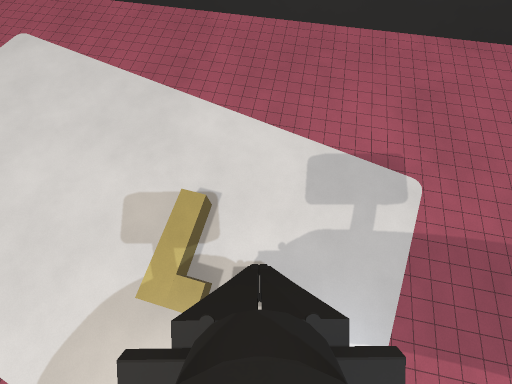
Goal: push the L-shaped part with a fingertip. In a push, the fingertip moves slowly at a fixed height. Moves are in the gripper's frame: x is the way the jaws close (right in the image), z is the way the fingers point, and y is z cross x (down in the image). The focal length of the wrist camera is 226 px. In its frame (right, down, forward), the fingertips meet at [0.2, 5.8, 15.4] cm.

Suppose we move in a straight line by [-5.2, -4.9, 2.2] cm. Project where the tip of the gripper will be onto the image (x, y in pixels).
[190, 204]

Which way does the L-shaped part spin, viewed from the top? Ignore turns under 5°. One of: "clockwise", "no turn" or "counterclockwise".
counterclockwise
